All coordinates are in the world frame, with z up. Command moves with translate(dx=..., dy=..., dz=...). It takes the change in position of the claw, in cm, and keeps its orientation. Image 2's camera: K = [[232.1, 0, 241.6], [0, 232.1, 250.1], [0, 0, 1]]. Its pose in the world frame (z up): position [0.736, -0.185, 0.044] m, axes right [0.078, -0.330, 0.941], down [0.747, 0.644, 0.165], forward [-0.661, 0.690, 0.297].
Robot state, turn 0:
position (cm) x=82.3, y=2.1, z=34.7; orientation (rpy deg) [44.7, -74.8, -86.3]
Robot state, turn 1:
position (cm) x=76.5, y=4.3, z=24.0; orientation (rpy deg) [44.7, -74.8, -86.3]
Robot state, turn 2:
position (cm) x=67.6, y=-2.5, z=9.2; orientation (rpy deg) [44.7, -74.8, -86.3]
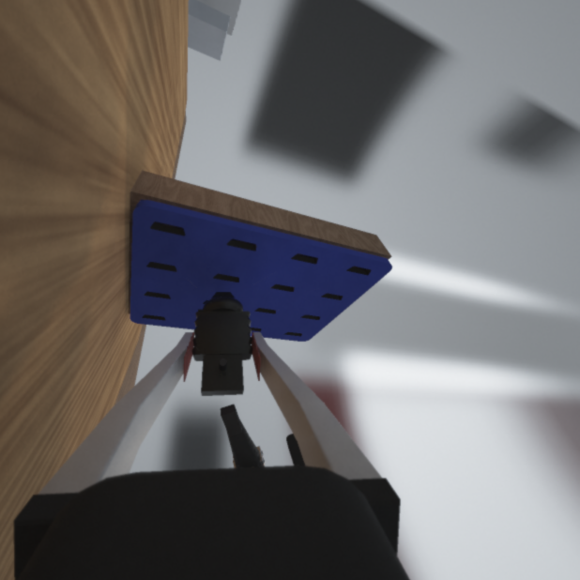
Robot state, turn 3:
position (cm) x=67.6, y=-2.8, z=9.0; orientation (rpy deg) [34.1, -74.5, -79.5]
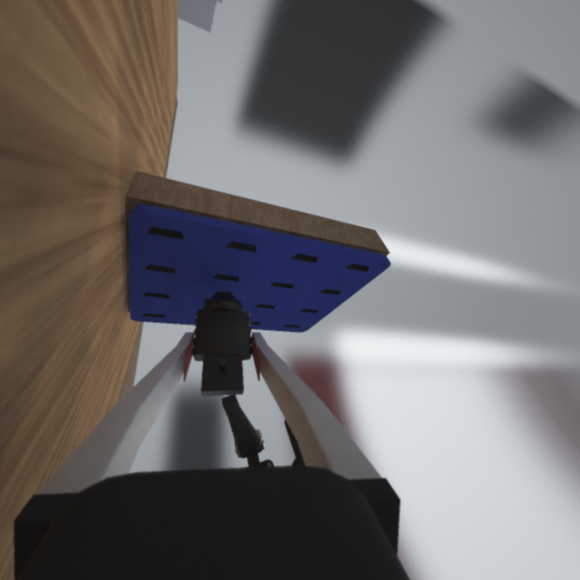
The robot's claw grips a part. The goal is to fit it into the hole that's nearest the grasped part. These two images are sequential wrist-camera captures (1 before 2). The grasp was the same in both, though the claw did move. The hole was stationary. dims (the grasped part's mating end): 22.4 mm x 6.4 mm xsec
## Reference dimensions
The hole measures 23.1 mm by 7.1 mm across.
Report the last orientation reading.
[34.1, -74.5, -79.5]

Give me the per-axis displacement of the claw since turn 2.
x=0.0, y=-0.3, z=-0.2

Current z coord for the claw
9.0 cm
